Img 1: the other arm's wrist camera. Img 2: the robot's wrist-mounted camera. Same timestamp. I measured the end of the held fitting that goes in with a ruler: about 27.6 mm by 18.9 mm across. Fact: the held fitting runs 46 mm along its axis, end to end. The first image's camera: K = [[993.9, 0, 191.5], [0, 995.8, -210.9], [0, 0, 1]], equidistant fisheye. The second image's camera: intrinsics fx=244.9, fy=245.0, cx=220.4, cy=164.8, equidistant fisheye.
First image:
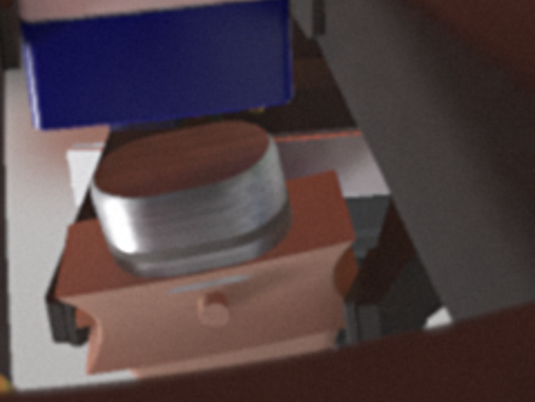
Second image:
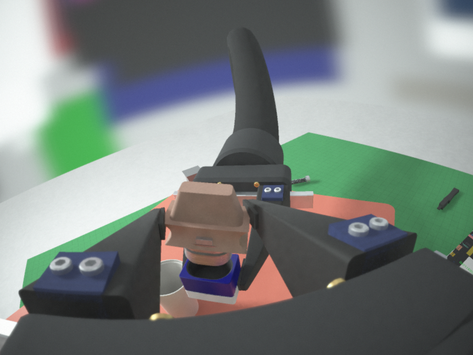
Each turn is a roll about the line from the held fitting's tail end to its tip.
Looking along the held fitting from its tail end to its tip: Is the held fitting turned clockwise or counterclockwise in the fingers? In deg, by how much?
18° clockwise

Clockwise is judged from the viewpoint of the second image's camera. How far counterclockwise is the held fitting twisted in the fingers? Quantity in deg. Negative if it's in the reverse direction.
-18

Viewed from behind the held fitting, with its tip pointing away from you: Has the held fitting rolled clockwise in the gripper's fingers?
Yes
